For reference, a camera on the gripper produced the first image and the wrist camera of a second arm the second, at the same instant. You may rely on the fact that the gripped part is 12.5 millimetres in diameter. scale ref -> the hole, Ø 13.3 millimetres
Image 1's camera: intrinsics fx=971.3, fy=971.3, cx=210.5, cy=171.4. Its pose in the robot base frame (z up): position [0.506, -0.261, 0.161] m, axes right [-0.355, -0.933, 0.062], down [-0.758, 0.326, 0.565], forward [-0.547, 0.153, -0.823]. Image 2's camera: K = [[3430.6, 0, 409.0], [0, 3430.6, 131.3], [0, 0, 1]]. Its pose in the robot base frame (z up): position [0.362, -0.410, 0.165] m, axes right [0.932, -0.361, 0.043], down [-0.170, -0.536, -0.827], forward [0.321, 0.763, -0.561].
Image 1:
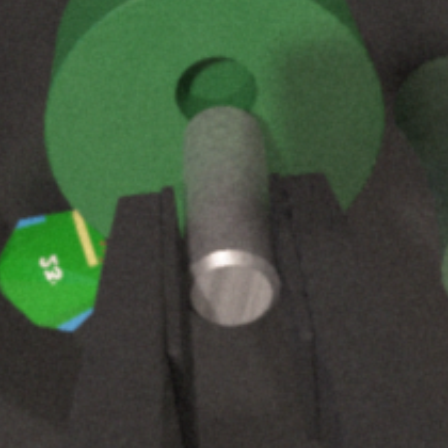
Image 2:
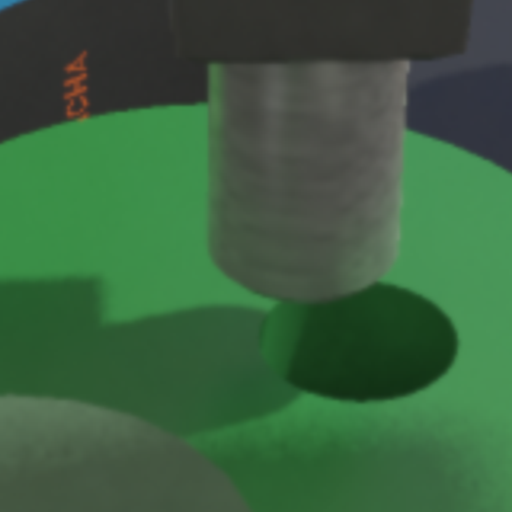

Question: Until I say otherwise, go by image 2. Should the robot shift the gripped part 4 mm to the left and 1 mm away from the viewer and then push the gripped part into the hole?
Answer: No. That move goes the wrong way. Swing the gripped part's back end 2.5° toward the viewer, pivoting on its tip. Move the gripped part 4 mm to the right and 1 mm away from the viewer. Then slide it straight in.
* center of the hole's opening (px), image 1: (216, 93)
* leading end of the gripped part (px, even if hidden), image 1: (222, 137)
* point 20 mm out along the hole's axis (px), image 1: (225, 163)
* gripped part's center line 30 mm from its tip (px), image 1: (229, 259)
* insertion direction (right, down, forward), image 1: [-0.06, -0.56, 0.82]
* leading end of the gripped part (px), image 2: (302, 259)
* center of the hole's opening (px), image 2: (358, 339)
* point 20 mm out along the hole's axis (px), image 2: (369, 88)
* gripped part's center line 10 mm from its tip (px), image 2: (306, 128)
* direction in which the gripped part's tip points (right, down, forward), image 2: [-0.04, 0.85, 0.53]
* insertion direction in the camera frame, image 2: [-0.04, 0.83, 0.56]
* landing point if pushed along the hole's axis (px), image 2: (299, 343)
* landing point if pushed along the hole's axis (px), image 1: (219, 114)
